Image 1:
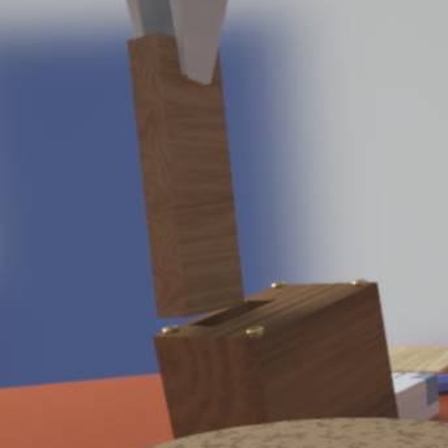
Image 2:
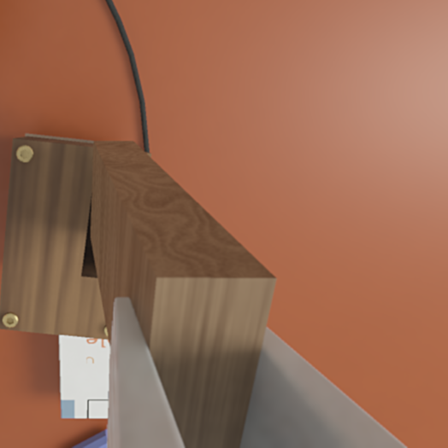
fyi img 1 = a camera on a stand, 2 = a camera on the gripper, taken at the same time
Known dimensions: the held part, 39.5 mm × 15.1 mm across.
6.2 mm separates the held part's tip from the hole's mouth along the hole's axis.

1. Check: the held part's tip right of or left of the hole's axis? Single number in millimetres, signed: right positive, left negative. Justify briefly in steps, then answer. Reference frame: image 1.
Tip at [202, 310], hole at [232, 312]
Gap along the axis ≈ 6.2 mm
Pushed straight in, it lands at [205, 325]
Its miss has a component of 29.5 px left
Scale that way ≈ 2.39 px/mm
Offset = 29.5 / 2.39 = 12.3 mm
So: -12.3
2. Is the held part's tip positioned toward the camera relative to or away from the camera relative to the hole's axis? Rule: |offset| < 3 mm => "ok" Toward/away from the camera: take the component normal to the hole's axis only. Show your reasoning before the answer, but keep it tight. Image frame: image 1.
Image 1: tip at [202, 310], hole at [232, 312]
Image 2: tip at [110, 190], hole at [105, 233]
Let g be the gap along the axis, d the offset away from image 1's camera, and s the offset to the right in image 1
s ≈ -12.4 mm
In image 1 it looks 3.1 mm out along the axis: 0.98 g + 0.2 d = 3.1
In image 2 it looks -14.8 mm out along the axis: 0.27 g + 0.94 d + 0.21 s = -14.8
Solving: g = 6.2 mm, d = -14.7 mm
So: Toward
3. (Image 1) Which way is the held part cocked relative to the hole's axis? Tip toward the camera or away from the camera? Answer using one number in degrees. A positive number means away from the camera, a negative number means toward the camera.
-6
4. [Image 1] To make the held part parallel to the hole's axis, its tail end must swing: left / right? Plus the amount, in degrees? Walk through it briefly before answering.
Tip at [202, 310]
50 mm back along its center line: [189, 188]
If it were straight, that would be at [178, 190]
The difference has a component of 10.7 px right
At about 2.49 px/mm, that's 10.7 / 2.49 = 4.3 mm
Its tail end leans asin(4.3 / 50) = 5° that way, so its tip points left
So: 5 degrees left
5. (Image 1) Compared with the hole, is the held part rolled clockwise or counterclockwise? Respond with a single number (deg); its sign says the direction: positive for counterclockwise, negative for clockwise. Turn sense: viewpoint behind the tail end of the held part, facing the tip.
6
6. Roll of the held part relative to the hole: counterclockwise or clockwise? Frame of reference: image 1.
Counterclockwise
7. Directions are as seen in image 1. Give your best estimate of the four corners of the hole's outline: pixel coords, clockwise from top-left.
[186, 326], [248, 300], [276, 300], [215, 326]
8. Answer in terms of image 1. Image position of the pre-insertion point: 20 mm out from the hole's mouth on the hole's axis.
[224, 267]
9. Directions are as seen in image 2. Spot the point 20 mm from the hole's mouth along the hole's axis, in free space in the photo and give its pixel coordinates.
[111, 246]
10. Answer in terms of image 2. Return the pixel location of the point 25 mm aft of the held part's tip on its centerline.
[119, 210]
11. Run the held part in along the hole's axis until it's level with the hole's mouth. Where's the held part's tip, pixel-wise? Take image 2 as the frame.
[109, 188]
